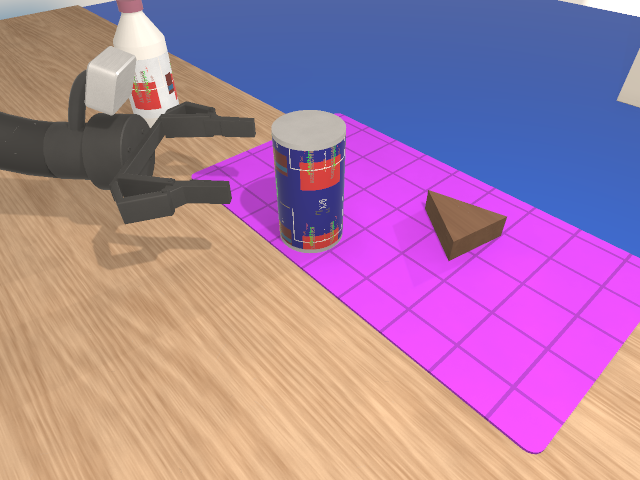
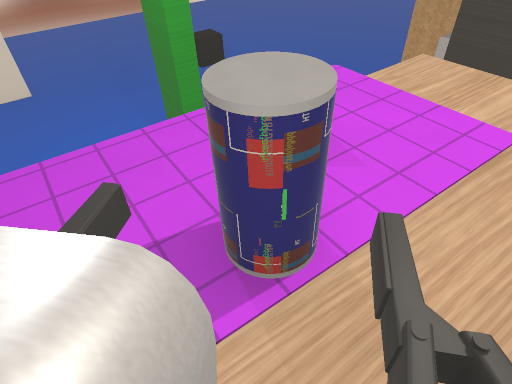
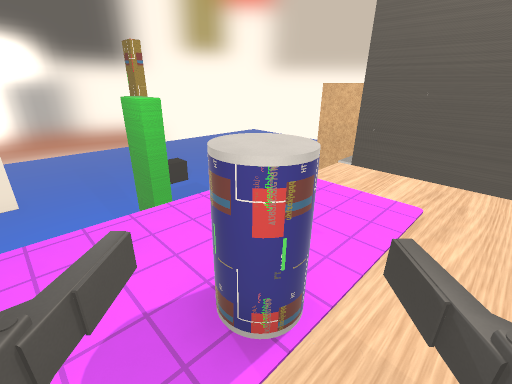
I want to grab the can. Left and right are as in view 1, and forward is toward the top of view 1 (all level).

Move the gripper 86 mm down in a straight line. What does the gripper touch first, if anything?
The table
